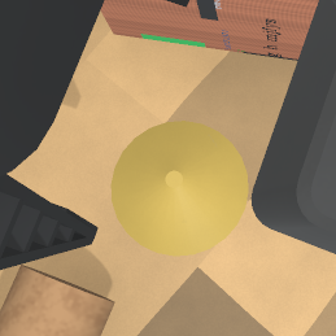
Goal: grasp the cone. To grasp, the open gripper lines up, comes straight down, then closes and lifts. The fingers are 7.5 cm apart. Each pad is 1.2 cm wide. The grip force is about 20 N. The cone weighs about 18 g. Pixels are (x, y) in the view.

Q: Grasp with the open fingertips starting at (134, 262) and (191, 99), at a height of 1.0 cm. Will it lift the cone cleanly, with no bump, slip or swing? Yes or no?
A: No
